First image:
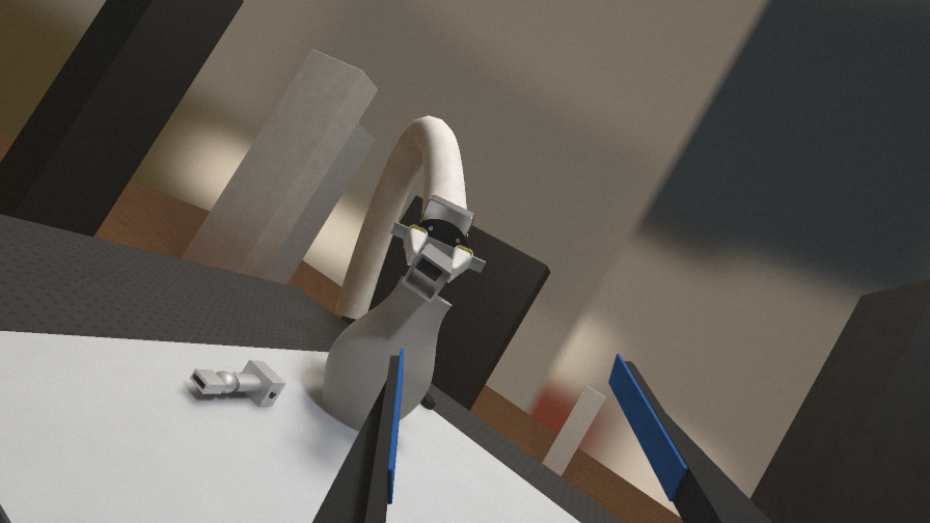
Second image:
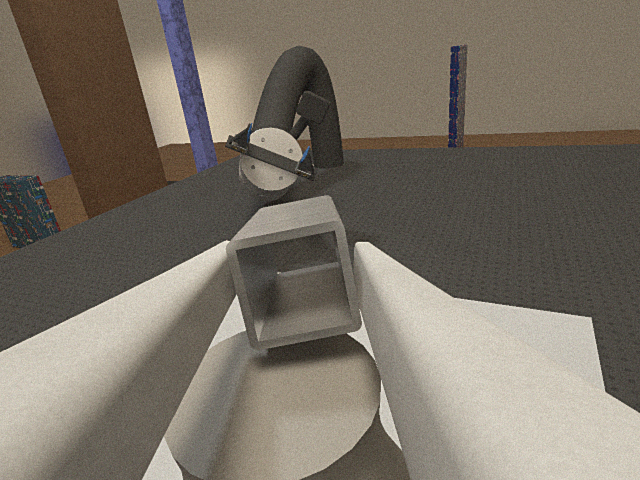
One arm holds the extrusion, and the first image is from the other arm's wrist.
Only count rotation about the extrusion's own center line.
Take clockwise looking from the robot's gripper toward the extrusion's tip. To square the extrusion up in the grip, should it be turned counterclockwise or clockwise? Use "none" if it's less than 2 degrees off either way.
clockwise

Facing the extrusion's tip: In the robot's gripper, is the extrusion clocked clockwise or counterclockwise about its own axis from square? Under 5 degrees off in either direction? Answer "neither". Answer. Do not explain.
clockwise

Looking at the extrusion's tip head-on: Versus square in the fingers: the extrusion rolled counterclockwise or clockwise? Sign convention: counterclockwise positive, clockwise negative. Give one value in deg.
-11.8
